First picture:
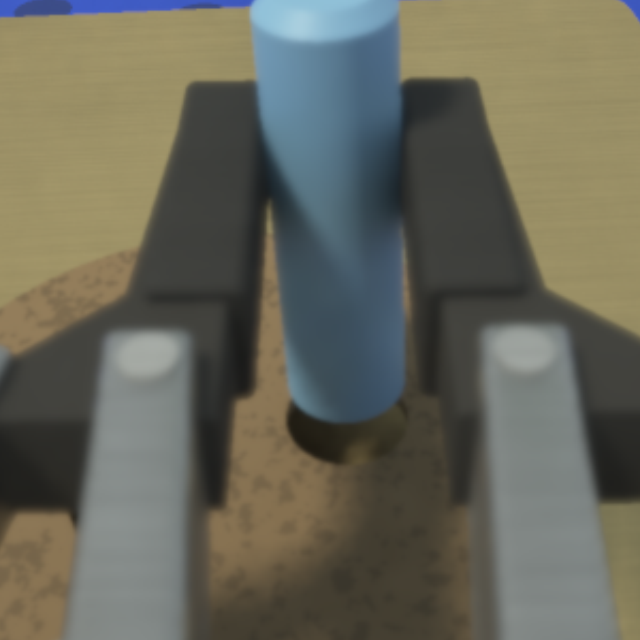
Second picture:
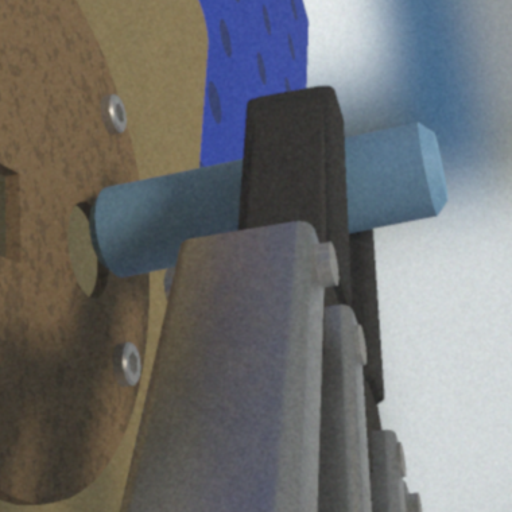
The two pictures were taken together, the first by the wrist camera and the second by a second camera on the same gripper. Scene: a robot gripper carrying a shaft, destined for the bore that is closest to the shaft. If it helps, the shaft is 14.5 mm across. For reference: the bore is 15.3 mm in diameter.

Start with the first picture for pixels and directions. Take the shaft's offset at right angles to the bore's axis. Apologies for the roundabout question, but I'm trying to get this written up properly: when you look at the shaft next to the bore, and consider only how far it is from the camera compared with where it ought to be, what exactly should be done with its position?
Move it closer to the camera
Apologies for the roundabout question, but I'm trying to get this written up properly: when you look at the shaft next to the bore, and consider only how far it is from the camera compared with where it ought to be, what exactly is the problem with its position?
It's too far from the camera
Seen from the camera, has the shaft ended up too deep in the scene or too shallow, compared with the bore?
Too deep
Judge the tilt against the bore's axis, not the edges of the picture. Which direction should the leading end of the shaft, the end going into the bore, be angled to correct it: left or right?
left
